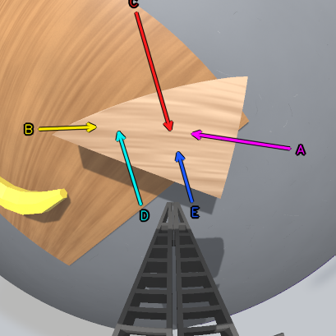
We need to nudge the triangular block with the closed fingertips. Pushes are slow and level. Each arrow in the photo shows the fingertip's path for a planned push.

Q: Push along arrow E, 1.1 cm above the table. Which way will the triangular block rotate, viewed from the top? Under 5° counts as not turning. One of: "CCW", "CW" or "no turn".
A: CCW
